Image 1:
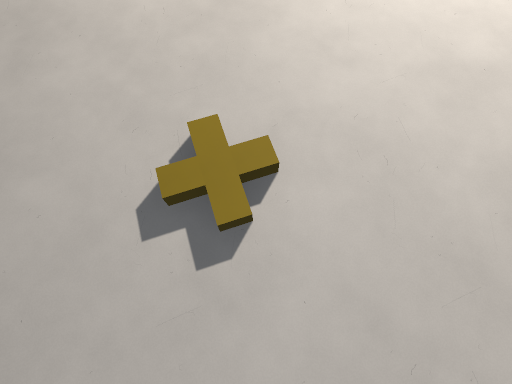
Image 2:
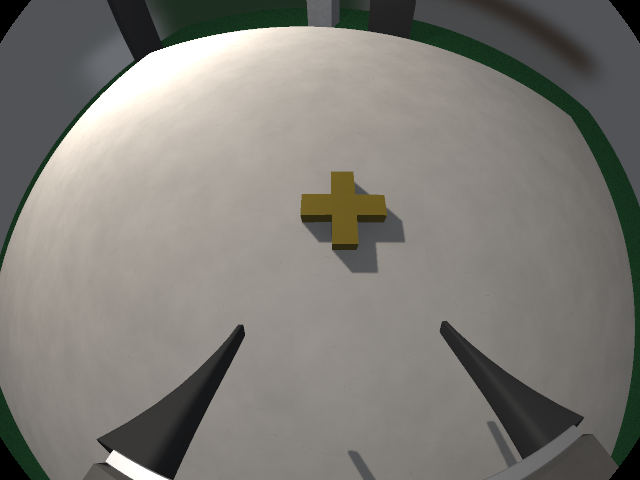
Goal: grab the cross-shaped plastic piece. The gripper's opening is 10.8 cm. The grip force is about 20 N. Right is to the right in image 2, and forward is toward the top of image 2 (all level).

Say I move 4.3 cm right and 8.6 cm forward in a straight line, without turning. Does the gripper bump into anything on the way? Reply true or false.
false
